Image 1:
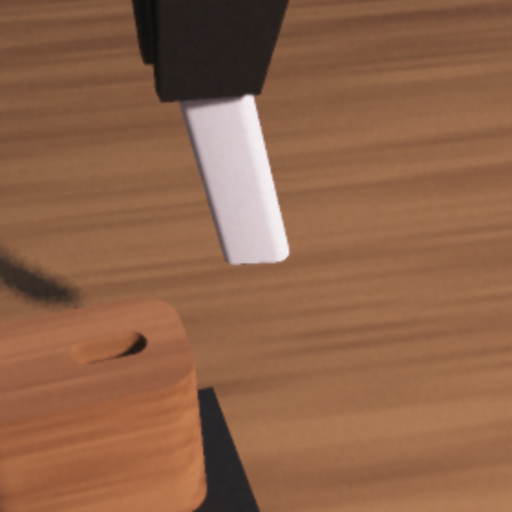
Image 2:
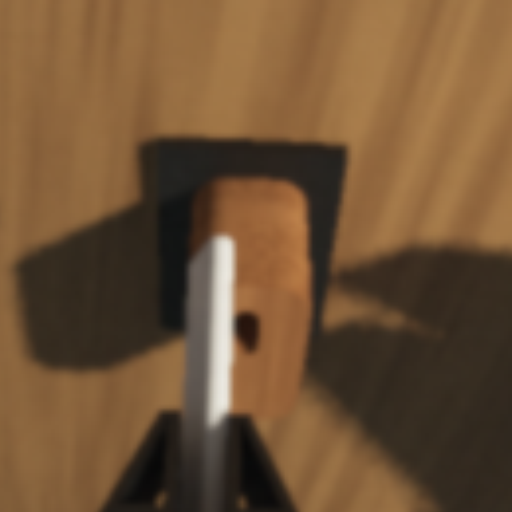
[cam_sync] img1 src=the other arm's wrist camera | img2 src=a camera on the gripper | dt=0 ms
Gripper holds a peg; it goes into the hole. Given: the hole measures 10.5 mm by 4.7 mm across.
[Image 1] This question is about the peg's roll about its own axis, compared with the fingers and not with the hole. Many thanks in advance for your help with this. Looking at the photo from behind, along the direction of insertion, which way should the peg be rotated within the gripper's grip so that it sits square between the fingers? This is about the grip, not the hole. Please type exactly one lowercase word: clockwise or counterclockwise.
counterclockwise

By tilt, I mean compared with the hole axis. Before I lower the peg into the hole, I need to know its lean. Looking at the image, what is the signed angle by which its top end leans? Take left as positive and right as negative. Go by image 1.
10.0°

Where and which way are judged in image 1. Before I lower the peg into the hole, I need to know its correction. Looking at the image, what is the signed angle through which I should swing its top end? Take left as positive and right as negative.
-10.0°

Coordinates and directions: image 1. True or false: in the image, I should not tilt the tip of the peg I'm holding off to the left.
False

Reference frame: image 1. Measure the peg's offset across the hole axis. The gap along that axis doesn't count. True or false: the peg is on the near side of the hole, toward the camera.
False

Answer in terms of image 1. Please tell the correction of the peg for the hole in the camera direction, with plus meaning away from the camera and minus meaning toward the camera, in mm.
-9.8 mm

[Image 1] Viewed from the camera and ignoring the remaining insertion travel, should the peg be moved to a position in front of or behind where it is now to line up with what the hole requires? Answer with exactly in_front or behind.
in_front

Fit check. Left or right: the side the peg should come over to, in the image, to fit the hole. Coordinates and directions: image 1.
Left

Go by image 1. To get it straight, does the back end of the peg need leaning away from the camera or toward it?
Away from the camera

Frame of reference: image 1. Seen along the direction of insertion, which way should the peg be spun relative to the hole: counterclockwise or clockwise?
It should be spun counterclockwise.

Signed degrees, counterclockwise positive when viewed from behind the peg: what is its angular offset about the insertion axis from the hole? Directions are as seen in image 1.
-24.1

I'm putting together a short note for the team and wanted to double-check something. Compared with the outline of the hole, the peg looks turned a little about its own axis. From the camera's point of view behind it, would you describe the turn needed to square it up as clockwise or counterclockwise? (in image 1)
Counterclockwise
